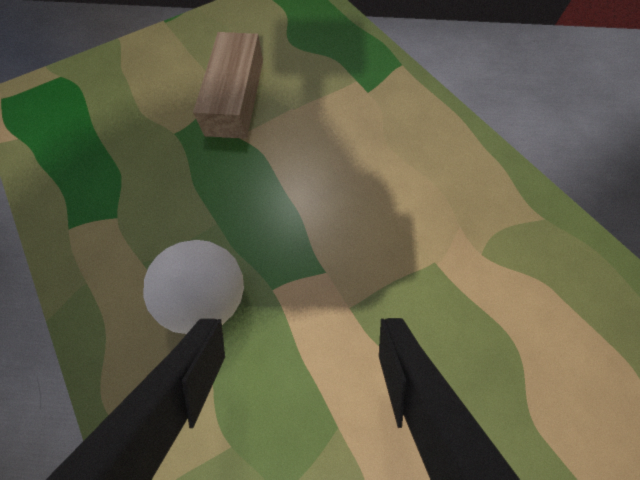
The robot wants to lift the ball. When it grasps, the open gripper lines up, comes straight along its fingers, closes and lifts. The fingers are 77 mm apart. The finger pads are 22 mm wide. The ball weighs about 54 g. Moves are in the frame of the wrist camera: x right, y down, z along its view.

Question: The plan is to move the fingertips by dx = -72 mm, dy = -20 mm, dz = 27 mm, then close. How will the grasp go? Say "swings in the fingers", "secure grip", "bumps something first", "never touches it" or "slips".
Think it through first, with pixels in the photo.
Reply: Open fingertips: (114, 288) and (246, 288)
Their height above the table: 35 mm
Way in: clear.
The fingers overlap it by 20 mm from their tips.
Width at the pads: 52 mm
Once gripped, the pads press on it about 15° from head-on.
Weight: about 54 g
Center of mass: (196, 286)
The pads can hold that.
Answer: secure grip
